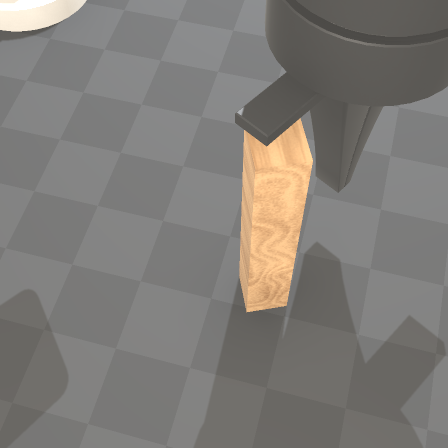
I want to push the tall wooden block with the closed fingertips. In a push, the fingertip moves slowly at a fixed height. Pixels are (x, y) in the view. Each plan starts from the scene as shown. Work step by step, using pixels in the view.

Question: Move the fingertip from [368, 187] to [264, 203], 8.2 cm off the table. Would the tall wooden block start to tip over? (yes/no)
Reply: Center of mass: [268, 229]
The push is 8.2 cm up, and the edge of the base is 1.0 cm past the center of mass.
Tipping takes table friction over about 0.1, and most tables have more.
Answer: yes

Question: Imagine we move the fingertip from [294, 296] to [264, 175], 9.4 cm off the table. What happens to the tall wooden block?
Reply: Center of mass: [268, 229]
The push is 9.4 cm up, and the edge of the base is 1.0 cm past the center of mass.
Tipping takes table friction over about 0.1, and most tables have more.
Answer: It starts to tip over.
